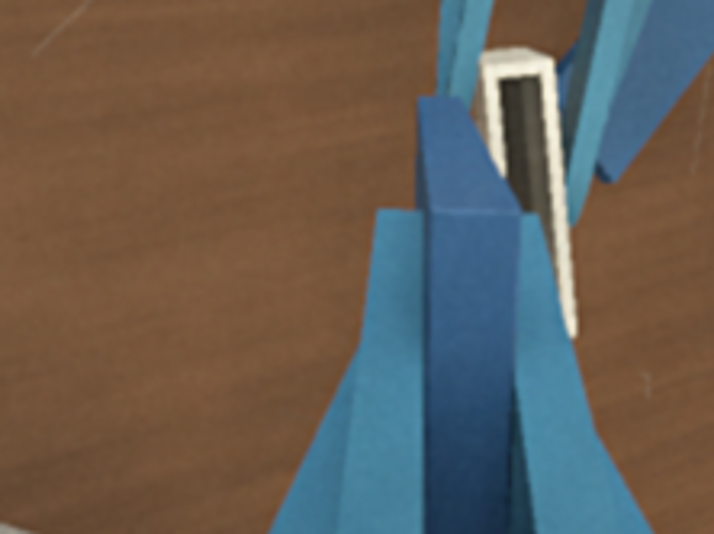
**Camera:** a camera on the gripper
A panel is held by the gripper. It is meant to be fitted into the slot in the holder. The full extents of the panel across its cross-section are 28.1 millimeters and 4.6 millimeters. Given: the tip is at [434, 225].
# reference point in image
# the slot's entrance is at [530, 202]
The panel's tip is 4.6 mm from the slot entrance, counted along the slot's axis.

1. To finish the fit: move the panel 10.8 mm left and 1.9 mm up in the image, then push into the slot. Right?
Not yet. That move goes the wrong way. Turn the panel 7° counterclockwise, as seen from its tail end. Shift the panel 10.8 mm right and 1.9 mm up in the image. Then guide it straight in.
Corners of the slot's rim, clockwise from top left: [496, 77], [541, 72], [563, 325], [519, 330]
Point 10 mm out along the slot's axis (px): [537, 215]
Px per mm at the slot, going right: 9.0
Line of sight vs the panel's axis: 8°
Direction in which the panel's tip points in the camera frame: [0.01, -0.15, 0.99]
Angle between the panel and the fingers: 11°
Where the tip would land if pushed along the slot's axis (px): [434, 219]
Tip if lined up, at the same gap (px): [533, 208]
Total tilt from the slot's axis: 0°
